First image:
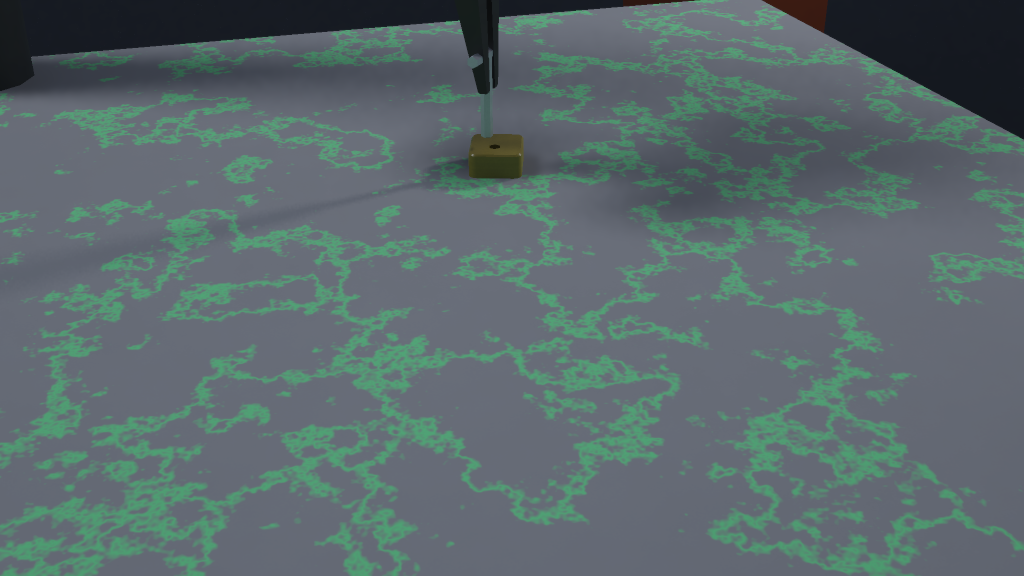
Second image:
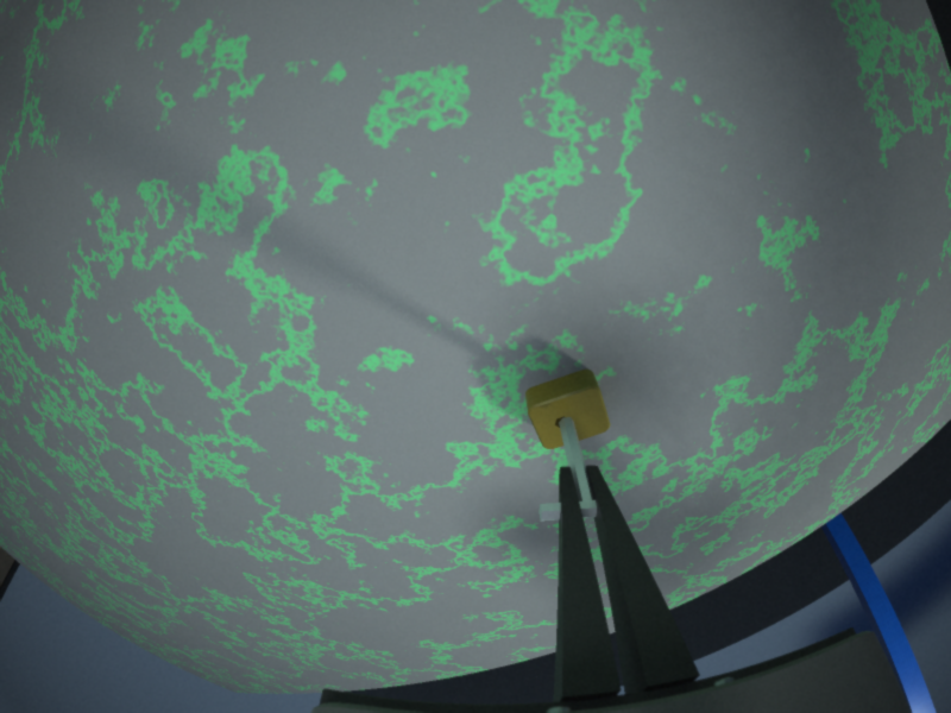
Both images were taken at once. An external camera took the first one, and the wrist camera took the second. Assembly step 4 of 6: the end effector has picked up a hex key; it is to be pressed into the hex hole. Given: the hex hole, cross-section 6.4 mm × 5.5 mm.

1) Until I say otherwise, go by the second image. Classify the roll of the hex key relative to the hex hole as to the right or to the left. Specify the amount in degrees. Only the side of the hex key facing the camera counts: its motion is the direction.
21.5 degrees right
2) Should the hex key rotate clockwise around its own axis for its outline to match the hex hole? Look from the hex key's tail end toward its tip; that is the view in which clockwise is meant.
no
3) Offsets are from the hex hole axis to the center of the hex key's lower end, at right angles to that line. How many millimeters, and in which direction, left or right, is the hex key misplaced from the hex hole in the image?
1.7 mm, right
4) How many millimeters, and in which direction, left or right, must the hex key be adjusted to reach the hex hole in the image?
1.7 mm, left
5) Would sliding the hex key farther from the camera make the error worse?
No
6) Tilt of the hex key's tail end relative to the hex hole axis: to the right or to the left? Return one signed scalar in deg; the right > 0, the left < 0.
0.0
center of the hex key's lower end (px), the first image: (487, 136)
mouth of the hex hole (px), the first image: (494, 146)
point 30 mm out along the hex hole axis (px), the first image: (493, 89)
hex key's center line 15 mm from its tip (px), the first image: (486, 108)
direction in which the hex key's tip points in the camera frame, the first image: [0.00, 0.88, 0.47]
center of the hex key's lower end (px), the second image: (566, 421)
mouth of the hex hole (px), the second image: (562, 422)
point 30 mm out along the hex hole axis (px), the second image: (574, 477)
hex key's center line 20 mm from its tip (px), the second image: (575, 458)
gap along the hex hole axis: 4.7 mm
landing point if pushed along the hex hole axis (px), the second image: (564, 414)
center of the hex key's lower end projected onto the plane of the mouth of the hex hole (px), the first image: (487, 145)
